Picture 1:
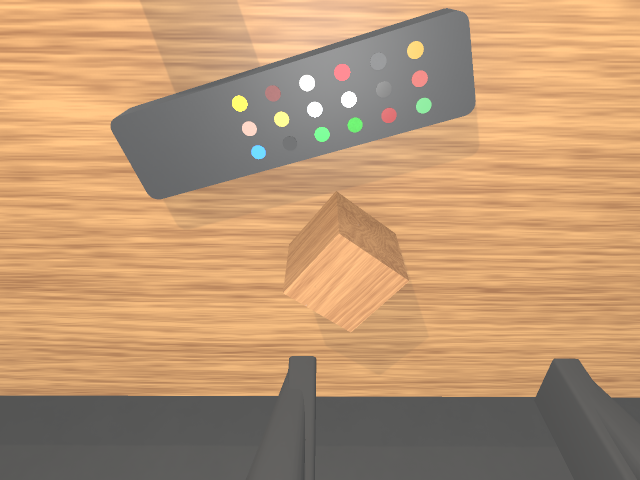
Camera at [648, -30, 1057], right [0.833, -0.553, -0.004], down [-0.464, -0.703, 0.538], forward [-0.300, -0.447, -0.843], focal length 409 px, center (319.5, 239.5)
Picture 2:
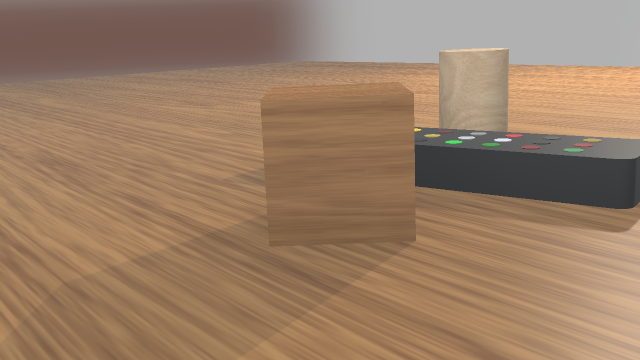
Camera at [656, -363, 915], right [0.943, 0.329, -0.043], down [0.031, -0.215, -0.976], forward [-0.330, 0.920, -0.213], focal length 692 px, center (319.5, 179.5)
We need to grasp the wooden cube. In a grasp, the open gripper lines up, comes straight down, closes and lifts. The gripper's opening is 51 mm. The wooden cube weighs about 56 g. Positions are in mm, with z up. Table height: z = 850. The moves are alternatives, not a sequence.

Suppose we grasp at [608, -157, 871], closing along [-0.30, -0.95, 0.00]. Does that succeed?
No

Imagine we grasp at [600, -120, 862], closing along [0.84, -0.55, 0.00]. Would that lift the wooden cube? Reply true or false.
false
